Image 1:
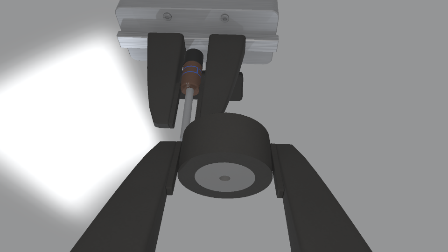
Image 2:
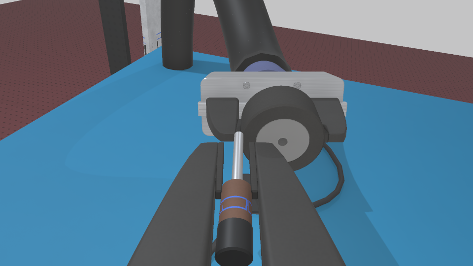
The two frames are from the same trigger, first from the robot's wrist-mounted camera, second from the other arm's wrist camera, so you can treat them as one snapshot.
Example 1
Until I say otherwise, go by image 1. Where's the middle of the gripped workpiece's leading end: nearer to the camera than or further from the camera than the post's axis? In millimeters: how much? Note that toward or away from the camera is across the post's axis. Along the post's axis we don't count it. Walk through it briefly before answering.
Image 1: leading end at (226, 139), post at (184, 139)
Image 2: leading end at (282, 142), post at (238, 135)
Let g be the gap along the axis, d the offset away from image 1's camera, and s the offset to the right in image 1
s ≈ 19.6 mm
In image 1 it looks -2.2 mm out along the axis: 0.85 g + 0.52 d - 0.04 s = -2.2
In image 2 it looks -2.4 mm out along the axis: 0.6 g + 0.79 d + 0.1 s = -2.4
Solving: g = 3.2 mm, d = -7.9 mm
=> 7.9 mm nearer

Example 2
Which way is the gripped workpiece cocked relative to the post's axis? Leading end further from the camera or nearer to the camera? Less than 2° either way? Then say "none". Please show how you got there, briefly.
If it were straight, the gripped workpiece would be seen about 58° from end-on
It's seen about 54° from end-on
Its rear end leans 58 - 54 = 4° nearer to the camera, so its leading end points further from the camera
=> Further
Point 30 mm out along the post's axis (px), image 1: (176, 199)
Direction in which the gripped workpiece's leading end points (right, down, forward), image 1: [0.03, -0.78, 0.62]
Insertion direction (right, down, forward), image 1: [0.02, -0.82, 0.57]
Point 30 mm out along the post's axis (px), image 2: (240, 100)
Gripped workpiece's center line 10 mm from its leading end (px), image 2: (280, 130)
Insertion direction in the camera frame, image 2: [-0.03, 0.60, -0.80]
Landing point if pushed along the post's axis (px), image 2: (283, 146)
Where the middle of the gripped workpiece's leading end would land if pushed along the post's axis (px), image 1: (226, 133)
